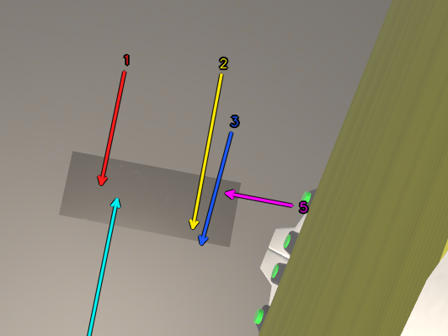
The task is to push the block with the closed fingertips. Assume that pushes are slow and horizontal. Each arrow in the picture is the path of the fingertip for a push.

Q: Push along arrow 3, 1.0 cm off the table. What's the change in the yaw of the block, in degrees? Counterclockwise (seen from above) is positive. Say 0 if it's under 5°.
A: -53
